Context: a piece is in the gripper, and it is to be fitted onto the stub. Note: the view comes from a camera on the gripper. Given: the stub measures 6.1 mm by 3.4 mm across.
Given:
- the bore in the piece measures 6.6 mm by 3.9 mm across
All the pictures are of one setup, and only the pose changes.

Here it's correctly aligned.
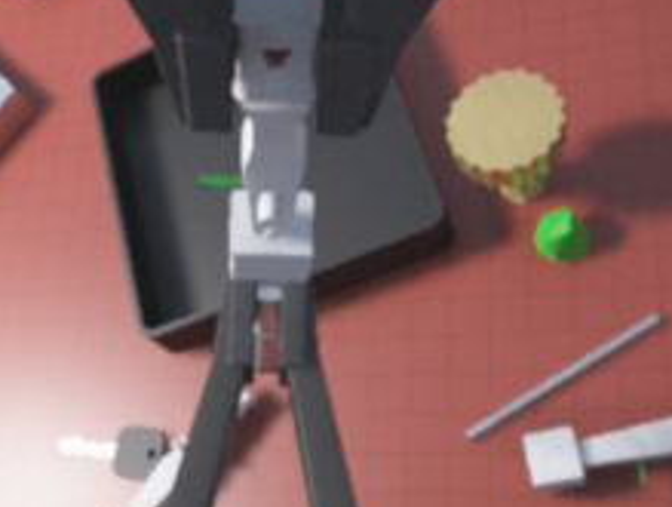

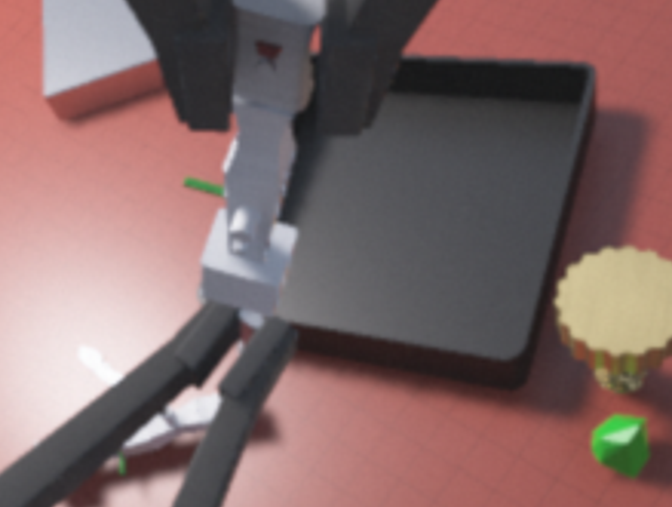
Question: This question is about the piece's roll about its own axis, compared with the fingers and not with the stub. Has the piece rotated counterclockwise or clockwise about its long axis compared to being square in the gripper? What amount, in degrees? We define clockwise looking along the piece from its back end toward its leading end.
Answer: Clockwise, 14 degrees
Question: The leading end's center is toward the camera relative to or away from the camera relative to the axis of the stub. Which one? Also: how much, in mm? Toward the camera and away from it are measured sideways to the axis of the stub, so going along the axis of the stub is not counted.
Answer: Away, 1.3 mm
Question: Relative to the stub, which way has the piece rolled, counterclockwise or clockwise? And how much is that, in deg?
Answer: Counterclockwise, 19 degrees
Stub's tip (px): x=251, y=317
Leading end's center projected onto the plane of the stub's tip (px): x=246, y=312
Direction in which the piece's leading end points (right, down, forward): [-0.05, 0.43, 0.90]

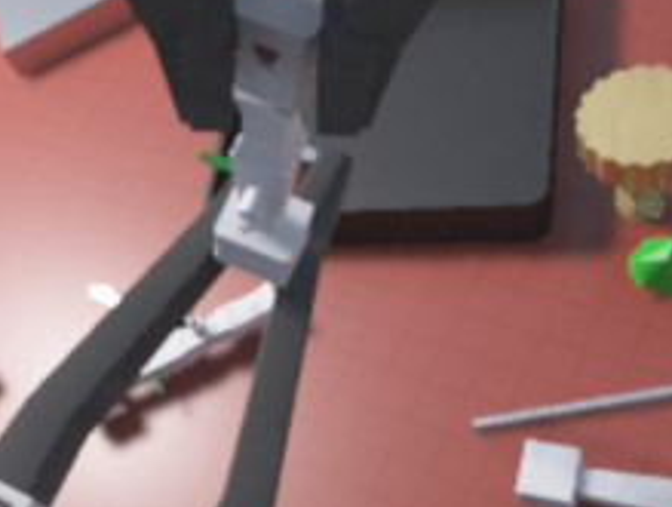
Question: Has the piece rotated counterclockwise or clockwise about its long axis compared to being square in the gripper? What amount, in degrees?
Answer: Clockwise, 22 degrees
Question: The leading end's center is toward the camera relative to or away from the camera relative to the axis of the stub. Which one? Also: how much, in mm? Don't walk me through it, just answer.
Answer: Toward, 25.3 mm
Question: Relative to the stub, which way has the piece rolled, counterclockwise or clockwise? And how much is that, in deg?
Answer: Counterclockwise, 2 degrees
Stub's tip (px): x=304, y=151
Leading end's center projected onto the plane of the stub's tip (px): x=261, y=250
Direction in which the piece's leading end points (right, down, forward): [-0.01, 0.33, 0.94]

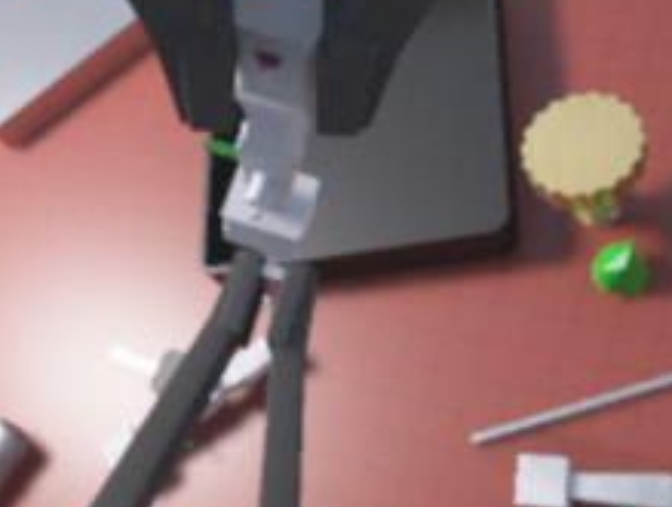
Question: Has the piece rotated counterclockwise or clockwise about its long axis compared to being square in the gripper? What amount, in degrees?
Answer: Clockwise, 17 degrees
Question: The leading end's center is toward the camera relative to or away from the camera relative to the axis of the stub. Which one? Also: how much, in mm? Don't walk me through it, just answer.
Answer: Toward, 1.2 mm
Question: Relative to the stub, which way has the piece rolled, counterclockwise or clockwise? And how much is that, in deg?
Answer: Clockwise, 2 degrees
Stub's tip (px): x=273, y=271
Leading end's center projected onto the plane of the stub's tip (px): x=279, y=274
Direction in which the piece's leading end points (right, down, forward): [0.02, 0.25, 0.97]

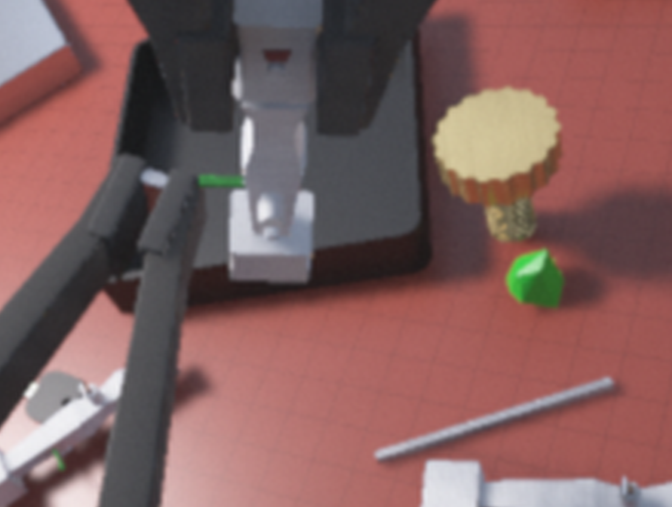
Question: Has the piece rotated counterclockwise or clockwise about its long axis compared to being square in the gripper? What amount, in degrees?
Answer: 0 degrees
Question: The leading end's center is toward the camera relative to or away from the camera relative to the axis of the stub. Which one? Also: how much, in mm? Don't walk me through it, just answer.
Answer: Toward, 22.6 mm
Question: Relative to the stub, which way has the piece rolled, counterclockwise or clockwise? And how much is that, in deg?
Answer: Counterclockwise, 17 degrees
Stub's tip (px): x=154, y=178
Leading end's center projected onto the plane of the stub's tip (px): x=270, y=257
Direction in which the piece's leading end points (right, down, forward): [0.02, 0.34, 0.94]

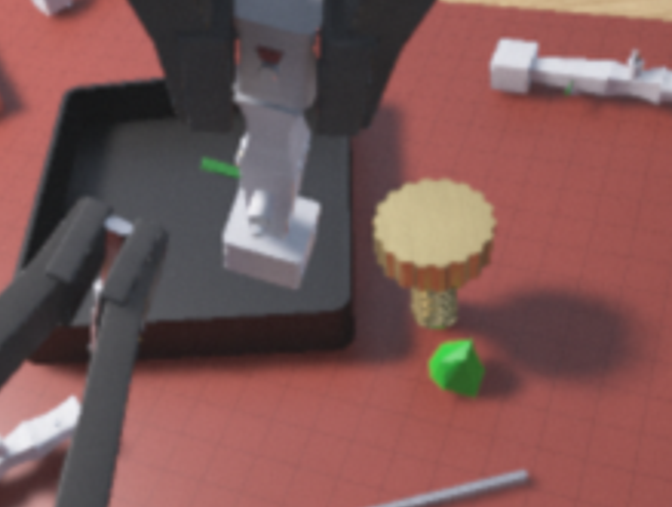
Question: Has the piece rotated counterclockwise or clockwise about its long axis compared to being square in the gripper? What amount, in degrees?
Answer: Clockwise, 16 degrees
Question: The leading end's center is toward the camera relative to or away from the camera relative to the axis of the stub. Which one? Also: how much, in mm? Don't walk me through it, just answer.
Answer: Toward, 1.5 mm
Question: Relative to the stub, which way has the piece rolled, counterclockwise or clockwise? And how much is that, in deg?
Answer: Counterclockwise, 3 degrees
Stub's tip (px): x=119, y=225
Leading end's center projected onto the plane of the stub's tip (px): x=265, y=266
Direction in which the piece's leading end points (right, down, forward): [0.02, 0.34, 0.94]
